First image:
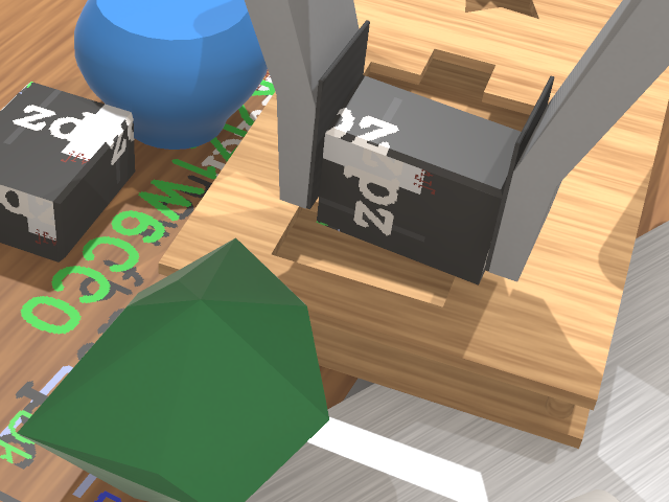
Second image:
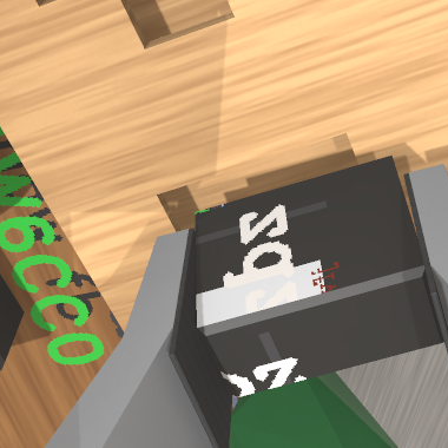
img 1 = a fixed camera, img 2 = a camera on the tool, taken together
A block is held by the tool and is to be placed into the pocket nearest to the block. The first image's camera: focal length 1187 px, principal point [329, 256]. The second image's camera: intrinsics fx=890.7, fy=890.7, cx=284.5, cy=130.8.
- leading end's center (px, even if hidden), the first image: [411, 226]
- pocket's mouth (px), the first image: [370, 250]
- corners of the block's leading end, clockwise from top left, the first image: [352, 173], [499, 228], [474, 282], [322, 224]
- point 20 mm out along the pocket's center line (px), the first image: [382, 170]
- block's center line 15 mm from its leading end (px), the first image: [422, 173]
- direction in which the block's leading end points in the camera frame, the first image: [-0.07, 0.61, 0.79]
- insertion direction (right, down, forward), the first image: [-0.09, 0.73, 0.68]
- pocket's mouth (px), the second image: [269, 206]
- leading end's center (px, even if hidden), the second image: [305, 216]
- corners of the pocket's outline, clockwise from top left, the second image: [156, 194], [346, 132], [379, 218], [198, 274]
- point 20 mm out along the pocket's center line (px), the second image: [267, 279]
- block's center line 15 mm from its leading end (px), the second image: [316, 282]
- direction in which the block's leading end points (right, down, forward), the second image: [-0.09, -0.59, 0.81]
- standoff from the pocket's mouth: 8 mm
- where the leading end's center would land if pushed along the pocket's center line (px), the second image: [304, 189]
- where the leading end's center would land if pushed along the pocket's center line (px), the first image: [406, 257]
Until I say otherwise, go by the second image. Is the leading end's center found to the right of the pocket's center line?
yes
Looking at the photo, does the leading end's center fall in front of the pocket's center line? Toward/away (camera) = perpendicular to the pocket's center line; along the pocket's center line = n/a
yes
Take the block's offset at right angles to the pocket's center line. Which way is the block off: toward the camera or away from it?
Toward the camera, 3 mm.
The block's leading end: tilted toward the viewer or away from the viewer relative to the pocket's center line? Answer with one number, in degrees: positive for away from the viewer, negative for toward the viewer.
-7
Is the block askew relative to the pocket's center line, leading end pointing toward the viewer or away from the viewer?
toward
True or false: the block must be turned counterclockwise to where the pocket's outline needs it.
True
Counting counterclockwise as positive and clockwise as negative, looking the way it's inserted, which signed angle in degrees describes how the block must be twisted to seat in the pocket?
4°
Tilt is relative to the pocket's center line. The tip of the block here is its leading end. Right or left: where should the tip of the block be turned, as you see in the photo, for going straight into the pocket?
right
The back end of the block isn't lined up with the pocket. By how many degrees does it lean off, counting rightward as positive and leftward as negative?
+5°
